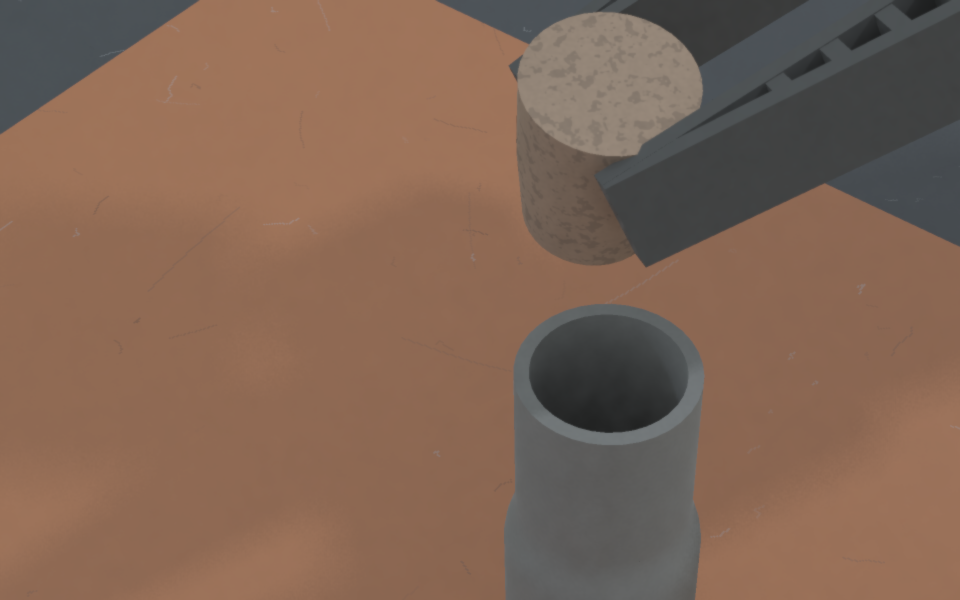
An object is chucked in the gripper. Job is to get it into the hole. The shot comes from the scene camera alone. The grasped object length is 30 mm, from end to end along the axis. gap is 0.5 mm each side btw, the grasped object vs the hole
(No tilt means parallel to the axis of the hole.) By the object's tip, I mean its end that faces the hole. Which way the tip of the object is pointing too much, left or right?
It points too much to the left.
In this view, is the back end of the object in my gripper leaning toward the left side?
No
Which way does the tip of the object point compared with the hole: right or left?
Left
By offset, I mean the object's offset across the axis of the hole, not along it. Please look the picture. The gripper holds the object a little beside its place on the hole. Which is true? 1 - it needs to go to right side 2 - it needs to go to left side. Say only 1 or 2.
1
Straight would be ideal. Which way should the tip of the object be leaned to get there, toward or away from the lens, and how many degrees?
Toward the lens, 11°
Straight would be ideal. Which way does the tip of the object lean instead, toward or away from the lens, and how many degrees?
Away from the lens, 11°
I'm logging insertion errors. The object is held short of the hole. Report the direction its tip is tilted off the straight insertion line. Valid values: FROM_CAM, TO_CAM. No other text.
FROM_CAM
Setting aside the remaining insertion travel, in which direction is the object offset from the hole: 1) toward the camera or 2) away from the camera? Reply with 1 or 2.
2
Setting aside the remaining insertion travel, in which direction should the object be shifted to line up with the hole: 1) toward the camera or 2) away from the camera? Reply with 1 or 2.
1
